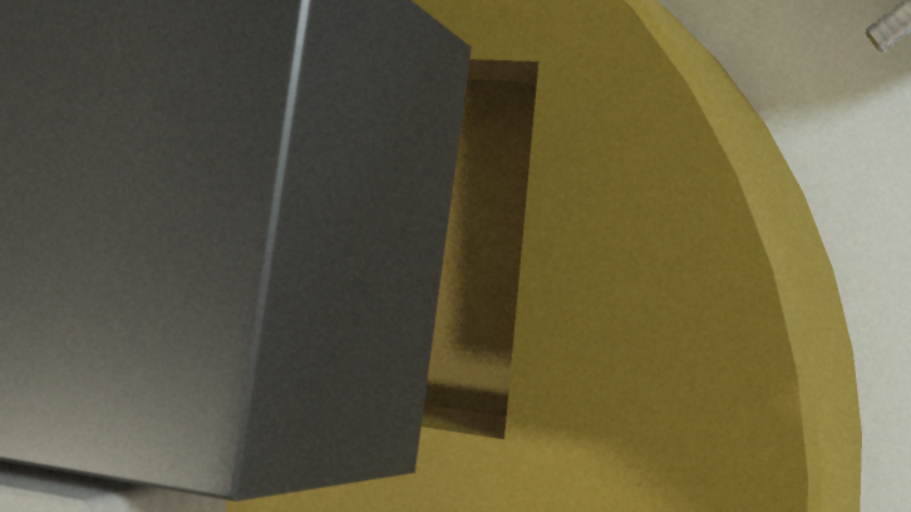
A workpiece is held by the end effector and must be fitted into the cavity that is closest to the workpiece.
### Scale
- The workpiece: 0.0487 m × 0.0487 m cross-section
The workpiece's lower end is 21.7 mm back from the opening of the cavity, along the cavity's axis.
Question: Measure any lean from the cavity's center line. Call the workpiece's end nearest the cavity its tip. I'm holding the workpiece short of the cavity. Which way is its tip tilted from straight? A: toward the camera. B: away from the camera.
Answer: B
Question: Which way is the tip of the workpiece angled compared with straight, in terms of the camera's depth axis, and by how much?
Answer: Away from the camera, 3.7°
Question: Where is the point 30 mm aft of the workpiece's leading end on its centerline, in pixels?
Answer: (80, 196)
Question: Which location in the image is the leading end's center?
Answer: (257, 238)
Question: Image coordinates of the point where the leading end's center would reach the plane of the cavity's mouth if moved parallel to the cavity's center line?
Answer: (355, 244)
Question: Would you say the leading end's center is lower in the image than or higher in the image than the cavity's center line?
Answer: lower
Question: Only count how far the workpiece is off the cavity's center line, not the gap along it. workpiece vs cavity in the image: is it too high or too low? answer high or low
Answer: low
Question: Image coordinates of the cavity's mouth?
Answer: (357, 235)
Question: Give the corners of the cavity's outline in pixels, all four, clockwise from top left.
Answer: (223, 50), (538, 61), (504, 439), (194, 391)
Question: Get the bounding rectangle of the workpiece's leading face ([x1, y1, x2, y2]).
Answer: [57, 32, 472, 472]
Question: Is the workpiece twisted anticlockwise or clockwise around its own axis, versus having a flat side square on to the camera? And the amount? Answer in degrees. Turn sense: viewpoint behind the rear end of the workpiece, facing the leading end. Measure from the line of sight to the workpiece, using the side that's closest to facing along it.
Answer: anticlockwise, 6.6°
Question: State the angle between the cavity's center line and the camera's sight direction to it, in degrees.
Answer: 31.7°
